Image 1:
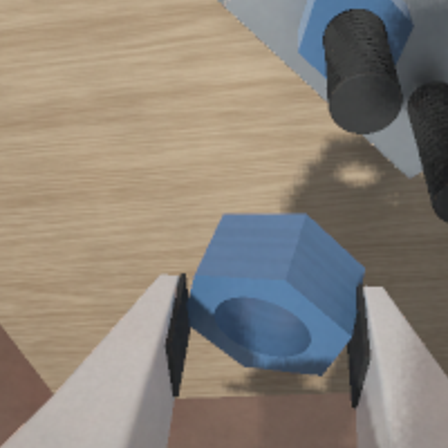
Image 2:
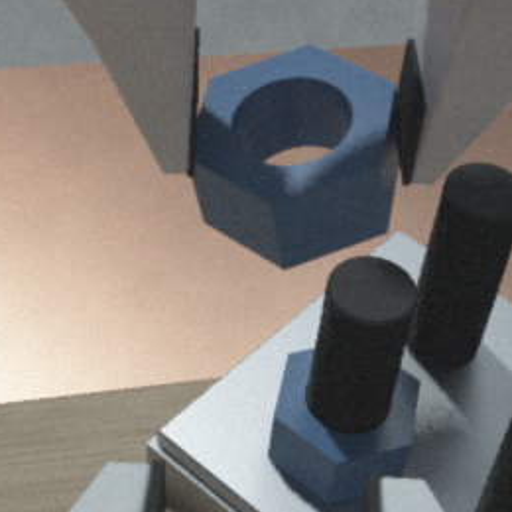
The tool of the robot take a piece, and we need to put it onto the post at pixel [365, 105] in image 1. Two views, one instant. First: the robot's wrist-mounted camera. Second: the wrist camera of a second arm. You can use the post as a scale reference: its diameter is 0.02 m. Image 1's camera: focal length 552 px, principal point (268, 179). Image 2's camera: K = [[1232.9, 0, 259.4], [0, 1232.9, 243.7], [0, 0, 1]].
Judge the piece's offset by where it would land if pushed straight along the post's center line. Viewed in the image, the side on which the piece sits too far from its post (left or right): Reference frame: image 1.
Left
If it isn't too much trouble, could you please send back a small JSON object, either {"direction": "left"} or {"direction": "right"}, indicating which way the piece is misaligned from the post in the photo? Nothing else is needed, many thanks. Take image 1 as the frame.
{"direction": "left"}
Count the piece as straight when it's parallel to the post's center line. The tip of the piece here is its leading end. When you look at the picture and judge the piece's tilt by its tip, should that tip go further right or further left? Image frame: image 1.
The tip should go further left.
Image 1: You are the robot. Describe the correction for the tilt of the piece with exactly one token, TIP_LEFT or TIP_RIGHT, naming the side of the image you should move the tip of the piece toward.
TIP_LEFT
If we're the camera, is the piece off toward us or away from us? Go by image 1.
away from us
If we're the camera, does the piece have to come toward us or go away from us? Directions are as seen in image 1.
toward us
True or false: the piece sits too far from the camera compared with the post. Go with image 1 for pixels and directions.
True
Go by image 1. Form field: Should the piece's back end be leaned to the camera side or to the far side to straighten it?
The back end should be leaned 2° to the camera side.
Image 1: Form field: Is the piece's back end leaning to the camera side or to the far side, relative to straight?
The back end leans 2° to the far side.
